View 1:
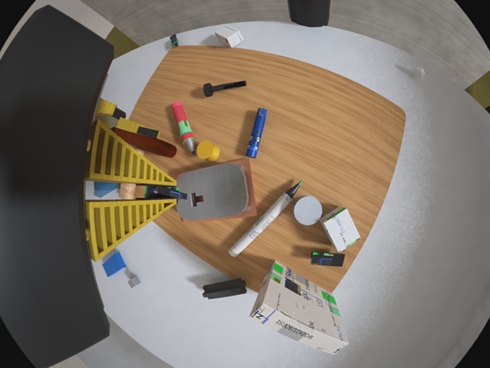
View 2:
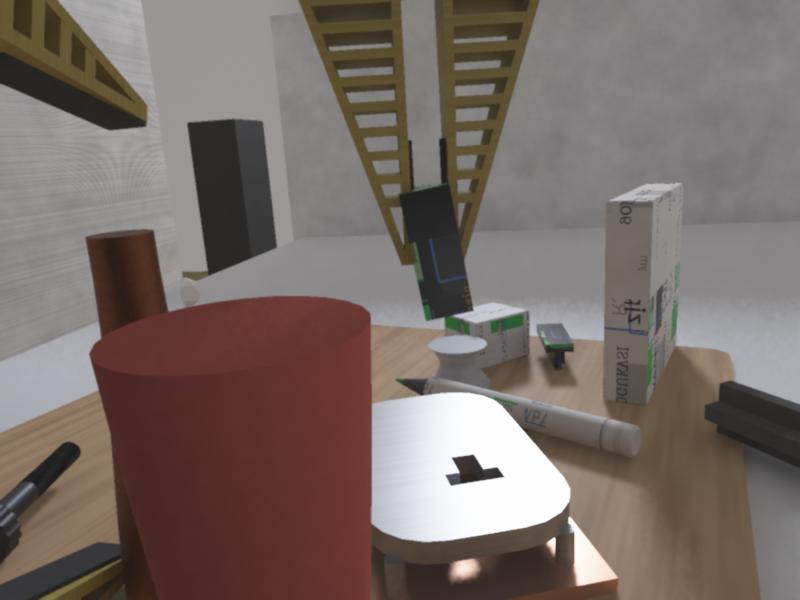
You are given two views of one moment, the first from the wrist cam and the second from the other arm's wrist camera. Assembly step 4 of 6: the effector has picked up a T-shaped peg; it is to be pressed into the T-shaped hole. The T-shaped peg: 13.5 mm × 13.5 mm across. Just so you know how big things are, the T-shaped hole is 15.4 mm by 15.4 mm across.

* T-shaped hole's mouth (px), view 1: (197, 199)
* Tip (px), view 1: (180, 196)
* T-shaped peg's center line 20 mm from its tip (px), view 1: (165, 193)
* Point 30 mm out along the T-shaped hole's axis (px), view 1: (181, 199)
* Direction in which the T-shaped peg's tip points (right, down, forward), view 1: [0.28, 0.20, 0.94]
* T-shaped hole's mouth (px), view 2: (470, 468)
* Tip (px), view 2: (447, 309)
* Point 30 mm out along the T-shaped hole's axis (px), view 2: (466, 369)
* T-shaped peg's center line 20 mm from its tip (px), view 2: (433, 241)
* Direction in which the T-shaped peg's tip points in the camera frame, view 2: [0.21, 0.94, 0.26]
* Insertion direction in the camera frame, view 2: [0.06, 0.97, 0.24]
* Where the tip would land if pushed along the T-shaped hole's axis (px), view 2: (454, 452)
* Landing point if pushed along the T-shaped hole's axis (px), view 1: (205, 196)

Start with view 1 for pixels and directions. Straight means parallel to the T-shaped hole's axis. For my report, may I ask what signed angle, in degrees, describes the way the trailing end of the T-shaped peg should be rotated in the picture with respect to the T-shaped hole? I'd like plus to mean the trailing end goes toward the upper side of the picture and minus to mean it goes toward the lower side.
-9°

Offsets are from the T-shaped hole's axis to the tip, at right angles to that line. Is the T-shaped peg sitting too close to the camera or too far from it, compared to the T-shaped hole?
Too close

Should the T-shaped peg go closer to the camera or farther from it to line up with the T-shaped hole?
Farther

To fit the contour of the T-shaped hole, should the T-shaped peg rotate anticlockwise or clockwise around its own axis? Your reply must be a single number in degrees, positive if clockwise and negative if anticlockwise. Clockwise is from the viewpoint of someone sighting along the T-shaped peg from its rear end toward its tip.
-9

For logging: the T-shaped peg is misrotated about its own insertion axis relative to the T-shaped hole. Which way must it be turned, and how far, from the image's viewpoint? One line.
counterclockwise 9 degrees

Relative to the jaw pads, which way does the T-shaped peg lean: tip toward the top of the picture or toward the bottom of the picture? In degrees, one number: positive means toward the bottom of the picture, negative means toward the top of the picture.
9

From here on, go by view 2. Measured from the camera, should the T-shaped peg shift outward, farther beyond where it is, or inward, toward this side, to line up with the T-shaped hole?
Inward

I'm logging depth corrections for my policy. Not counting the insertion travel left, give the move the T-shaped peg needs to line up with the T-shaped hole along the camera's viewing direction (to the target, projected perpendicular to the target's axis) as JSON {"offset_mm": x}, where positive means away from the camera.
{"offset_mm": -9.9}

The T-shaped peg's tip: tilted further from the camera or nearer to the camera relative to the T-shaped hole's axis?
Further

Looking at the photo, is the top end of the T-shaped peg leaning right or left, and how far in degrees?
Left, 9°
